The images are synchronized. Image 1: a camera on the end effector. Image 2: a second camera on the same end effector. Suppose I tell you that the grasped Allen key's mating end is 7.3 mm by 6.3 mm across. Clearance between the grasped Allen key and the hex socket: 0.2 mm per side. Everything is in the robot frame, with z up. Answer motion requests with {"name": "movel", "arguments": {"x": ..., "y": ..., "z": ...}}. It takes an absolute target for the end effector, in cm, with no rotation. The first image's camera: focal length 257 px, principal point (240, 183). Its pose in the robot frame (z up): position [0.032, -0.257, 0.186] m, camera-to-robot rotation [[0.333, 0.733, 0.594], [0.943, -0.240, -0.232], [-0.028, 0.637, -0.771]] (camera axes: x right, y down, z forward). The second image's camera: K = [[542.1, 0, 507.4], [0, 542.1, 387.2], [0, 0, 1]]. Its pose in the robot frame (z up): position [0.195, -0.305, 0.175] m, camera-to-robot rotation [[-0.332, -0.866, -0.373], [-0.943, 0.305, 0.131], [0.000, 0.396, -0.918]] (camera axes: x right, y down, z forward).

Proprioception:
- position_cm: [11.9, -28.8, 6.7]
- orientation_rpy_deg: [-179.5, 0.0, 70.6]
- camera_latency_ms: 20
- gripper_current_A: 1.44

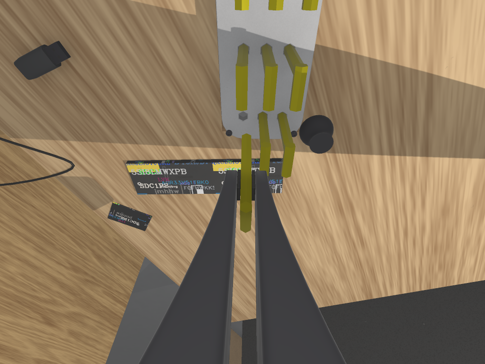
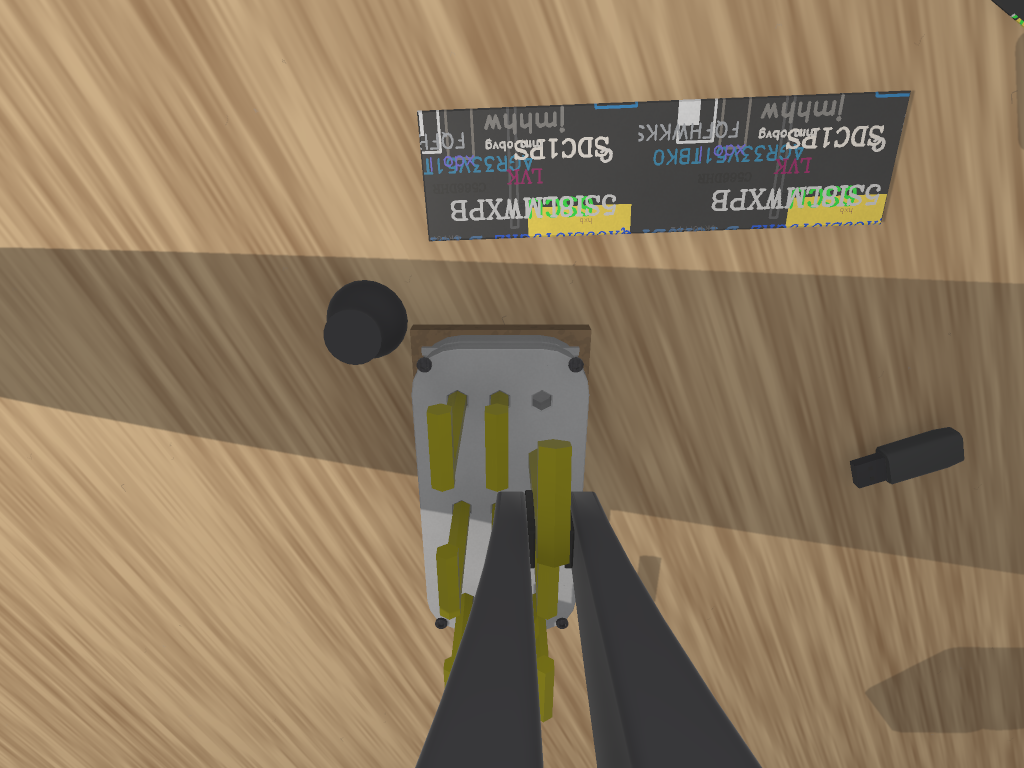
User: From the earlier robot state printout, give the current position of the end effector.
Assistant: [11.9, -28.8, 6.7]

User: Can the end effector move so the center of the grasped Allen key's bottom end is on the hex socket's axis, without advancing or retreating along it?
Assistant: {"name": "movel", "arguments": {"x": 12.0, "y": -29.2, "z": 6.7}}

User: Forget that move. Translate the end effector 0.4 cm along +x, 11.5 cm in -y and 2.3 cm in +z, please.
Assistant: {"name": "movel", "arguments": {"x": 12.3, "y": -40.3, "z": 9.0}}
